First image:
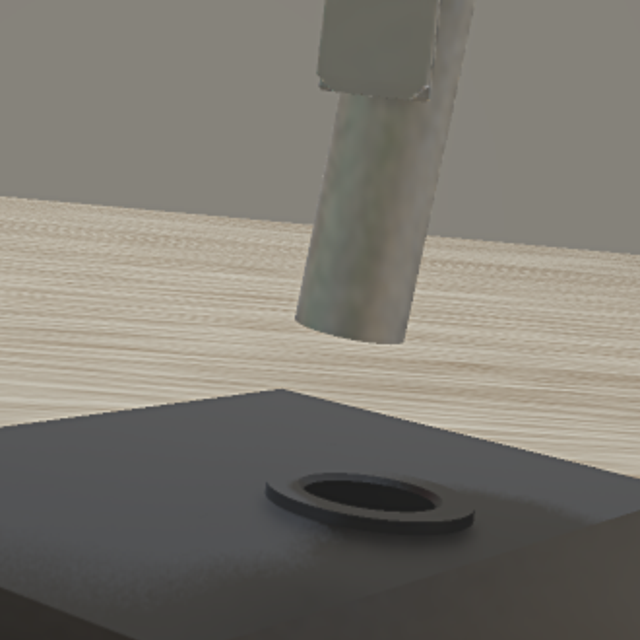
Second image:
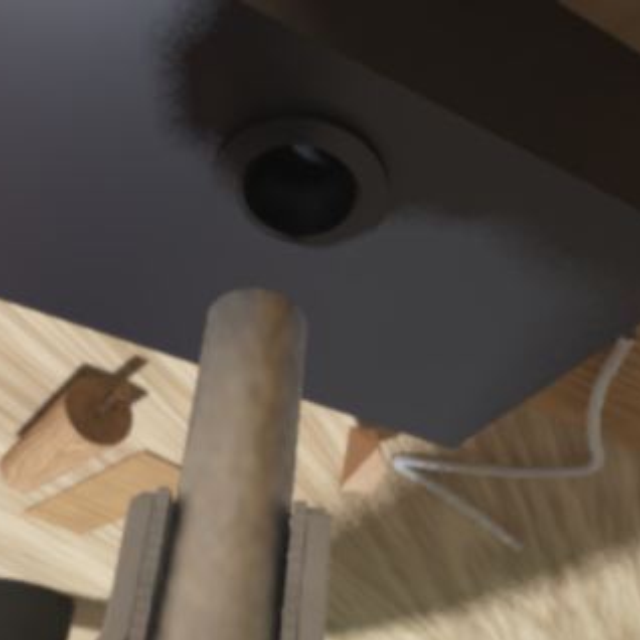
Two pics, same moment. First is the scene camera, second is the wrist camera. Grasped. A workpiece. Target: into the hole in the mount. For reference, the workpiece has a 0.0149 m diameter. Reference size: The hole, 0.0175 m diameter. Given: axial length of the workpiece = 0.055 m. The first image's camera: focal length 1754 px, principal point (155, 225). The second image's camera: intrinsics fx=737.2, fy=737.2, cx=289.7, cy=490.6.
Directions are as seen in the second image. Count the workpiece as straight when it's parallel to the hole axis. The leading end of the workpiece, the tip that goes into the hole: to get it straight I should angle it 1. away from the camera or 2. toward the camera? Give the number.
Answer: 2

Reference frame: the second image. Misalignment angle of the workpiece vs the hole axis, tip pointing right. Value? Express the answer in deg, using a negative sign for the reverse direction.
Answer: 0

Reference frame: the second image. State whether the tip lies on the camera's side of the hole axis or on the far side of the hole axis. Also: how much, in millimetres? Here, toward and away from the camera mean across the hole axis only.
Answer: Far side, 6.3 mm

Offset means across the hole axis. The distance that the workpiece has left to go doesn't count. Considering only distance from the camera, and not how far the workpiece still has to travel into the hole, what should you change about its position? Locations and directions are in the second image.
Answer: Move it closer to the camera
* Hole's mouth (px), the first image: (370, 491)
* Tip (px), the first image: (349, 329)
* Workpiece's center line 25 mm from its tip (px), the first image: (386, 146)
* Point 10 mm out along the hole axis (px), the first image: (379, 417)
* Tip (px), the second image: (257, 325)
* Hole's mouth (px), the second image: (298, 197)
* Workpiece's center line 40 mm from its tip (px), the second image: (225, 571)
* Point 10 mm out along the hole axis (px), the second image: (293, 247)
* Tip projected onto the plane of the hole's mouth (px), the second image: (270, 225)
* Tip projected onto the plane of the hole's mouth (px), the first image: (331, 477)

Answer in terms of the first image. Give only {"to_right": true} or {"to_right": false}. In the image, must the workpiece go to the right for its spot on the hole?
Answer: {"to_right": true}

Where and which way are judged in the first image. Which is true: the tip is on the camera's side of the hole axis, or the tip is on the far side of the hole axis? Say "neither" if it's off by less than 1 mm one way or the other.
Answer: Far side
